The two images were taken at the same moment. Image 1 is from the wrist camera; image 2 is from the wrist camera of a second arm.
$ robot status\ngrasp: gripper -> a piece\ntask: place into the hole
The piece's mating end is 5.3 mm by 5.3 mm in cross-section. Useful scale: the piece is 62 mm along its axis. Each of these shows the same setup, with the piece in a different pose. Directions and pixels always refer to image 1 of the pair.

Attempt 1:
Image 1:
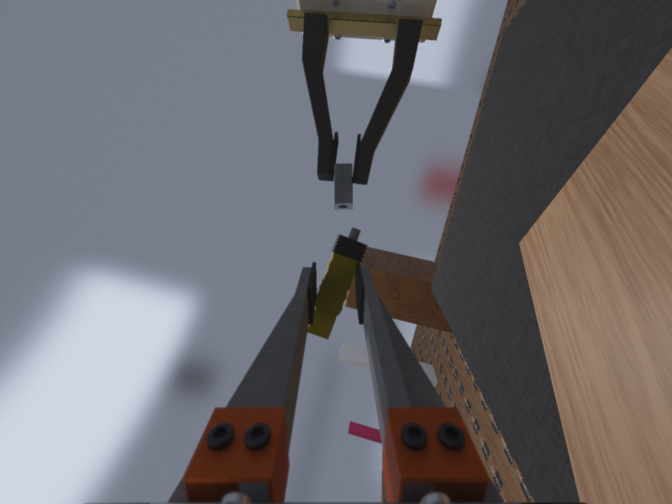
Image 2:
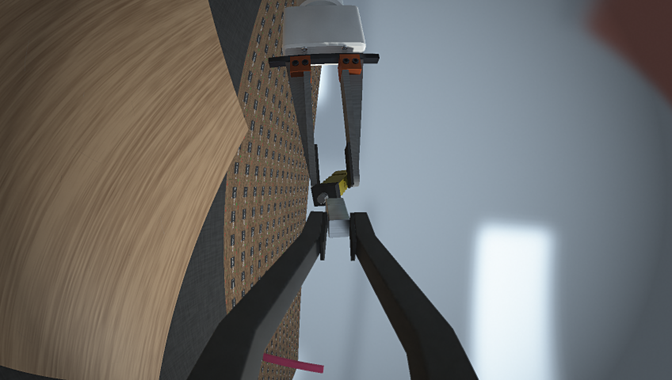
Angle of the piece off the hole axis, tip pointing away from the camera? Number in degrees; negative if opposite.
-6

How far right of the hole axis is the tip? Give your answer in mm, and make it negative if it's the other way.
+7.2

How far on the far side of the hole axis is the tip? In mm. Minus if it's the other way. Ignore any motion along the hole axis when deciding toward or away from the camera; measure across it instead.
+1.7
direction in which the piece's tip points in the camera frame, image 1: [0.35, -0.93, 0.05]

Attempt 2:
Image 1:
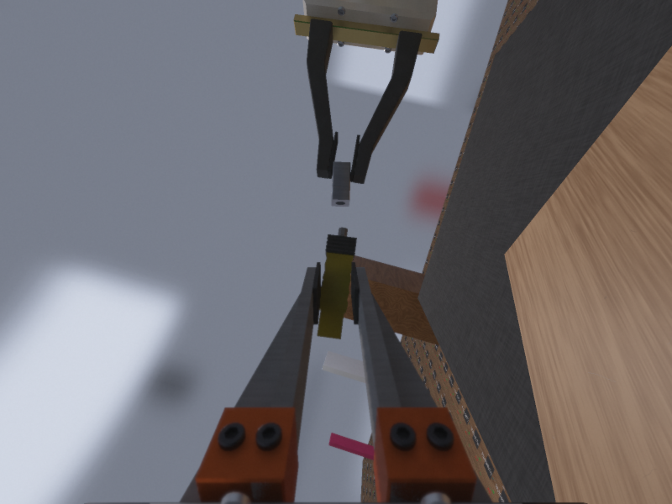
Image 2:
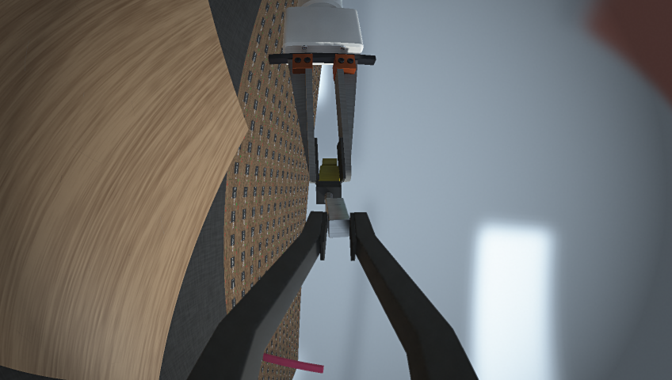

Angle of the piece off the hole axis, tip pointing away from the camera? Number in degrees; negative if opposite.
+5

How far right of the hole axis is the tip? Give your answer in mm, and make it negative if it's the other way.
+2.3

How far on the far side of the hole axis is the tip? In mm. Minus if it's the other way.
+3.7
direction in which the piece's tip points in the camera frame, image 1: [0.13, -0.95, 0.29]

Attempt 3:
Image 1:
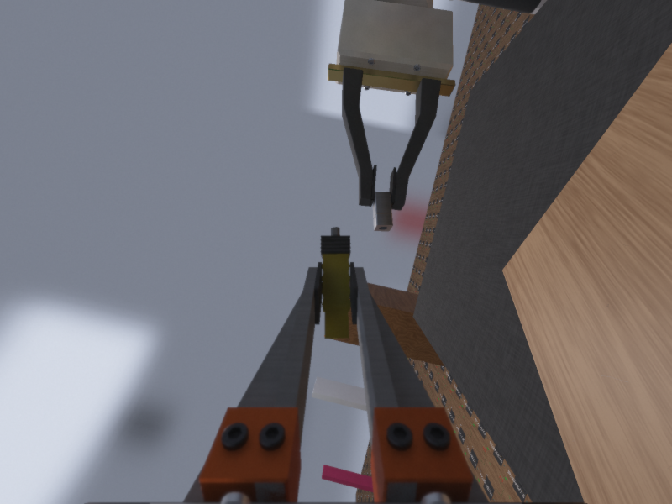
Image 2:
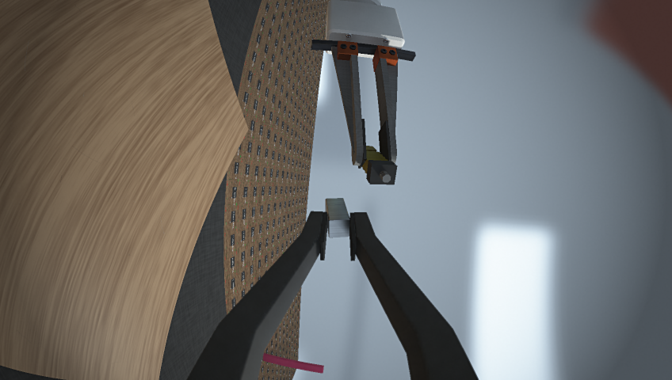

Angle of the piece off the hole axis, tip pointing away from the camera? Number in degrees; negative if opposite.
0

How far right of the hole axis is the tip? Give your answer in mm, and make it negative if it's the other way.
-29.5

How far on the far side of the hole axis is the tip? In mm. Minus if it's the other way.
-18.7
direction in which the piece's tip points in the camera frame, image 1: [-0.01, -0.96, 0.29]

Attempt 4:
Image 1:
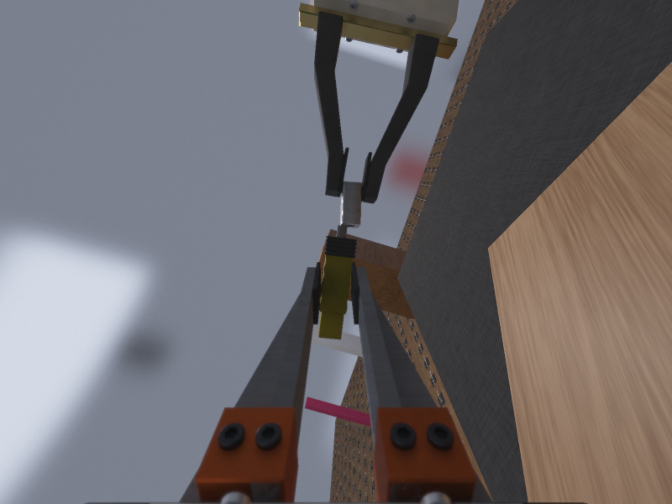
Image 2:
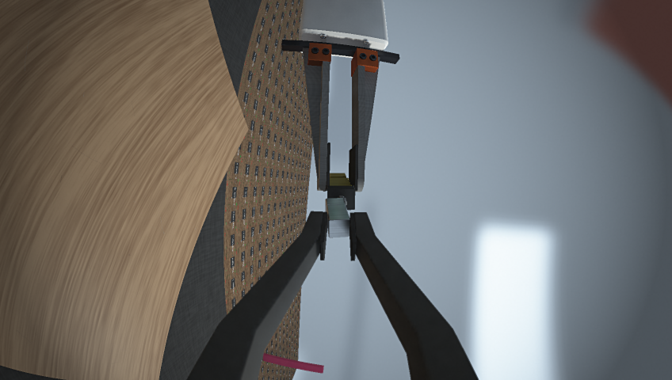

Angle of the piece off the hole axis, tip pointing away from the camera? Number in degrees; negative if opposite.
-8

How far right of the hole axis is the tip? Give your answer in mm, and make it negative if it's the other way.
-4.2

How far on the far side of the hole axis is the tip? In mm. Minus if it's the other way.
-2.0
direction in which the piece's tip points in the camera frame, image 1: [0.12, -0.99, -0.02]
